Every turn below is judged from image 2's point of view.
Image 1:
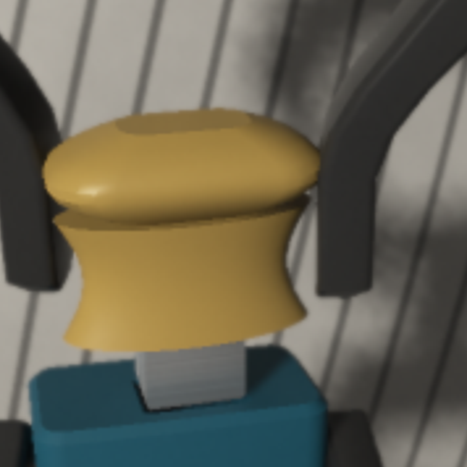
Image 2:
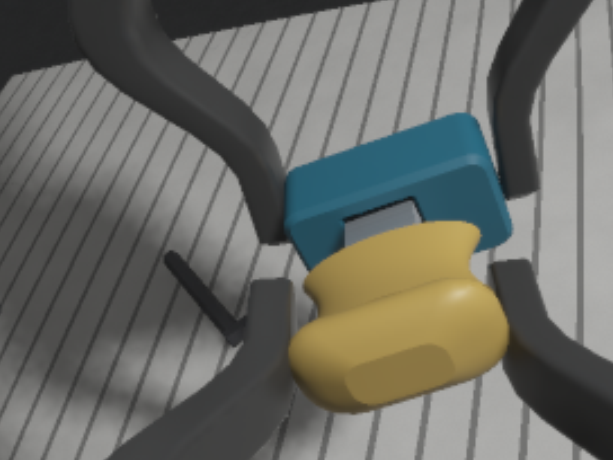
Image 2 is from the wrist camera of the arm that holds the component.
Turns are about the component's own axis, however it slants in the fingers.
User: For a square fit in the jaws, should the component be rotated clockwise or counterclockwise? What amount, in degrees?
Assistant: 18 deg clockwise
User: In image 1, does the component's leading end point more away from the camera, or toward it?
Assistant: Away
